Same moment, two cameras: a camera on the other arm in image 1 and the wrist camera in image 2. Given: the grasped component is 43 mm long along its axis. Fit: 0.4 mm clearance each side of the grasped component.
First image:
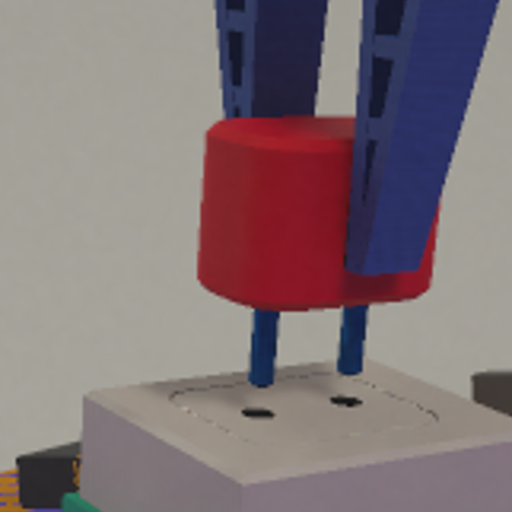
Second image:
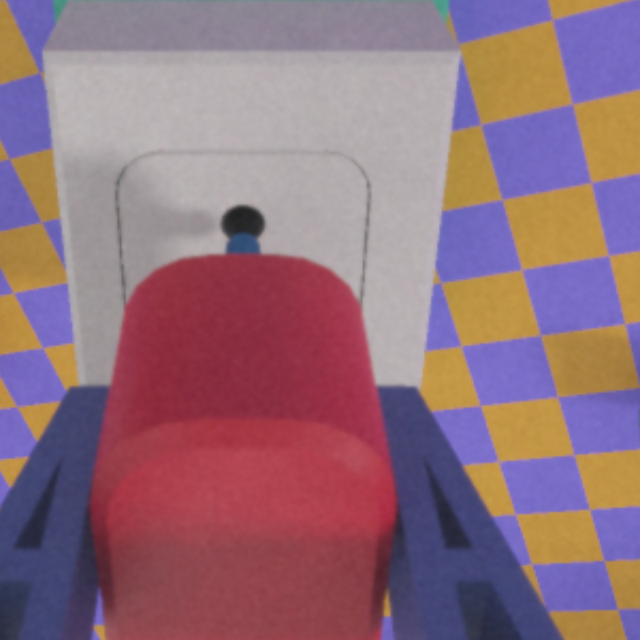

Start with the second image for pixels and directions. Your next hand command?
It's lined up and straight, so slide it straight in.

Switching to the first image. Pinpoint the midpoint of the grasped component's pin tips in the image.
[305, 378]

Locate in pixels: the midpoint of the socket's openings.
[302, 407]

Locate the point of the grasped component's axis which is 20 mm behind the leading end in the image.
[315, 264]

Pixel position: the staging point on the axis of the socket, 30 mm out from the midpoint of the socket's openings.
[318, 236]

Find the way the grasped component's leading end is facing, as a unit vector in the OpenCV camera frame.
[-0.05, 0.93, 0.36]

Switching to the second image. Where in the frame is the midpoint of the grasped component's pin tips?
[243, 307]

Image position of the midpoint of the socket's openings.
[243, 284]

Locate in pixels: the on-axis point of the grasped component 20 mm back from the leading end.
[243, 416]

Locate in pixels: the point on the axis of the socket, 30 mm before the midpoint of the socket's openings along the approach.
[243, 448]

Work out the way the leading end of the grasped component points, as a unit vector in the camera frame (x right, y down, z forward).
[0.00, -0.48, 0.88]

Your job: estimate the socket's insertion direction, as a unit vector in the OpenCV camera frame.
[0.00, -0.48, 0.88]

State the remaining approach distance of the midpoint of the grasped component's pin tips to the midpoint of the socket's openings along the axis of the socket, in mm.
5.2 mm

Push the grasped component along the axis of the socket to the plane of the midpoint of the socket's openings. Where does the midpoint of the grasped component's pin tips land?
[243, 284]

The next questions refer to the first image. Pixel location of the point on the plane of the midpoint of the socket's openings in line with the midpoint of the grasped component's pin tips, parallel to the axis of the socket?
[302, 407]

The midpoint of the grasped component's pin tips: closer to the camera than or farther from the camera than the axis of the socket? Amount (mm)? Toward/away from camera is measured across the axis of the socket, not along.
0.0 mm
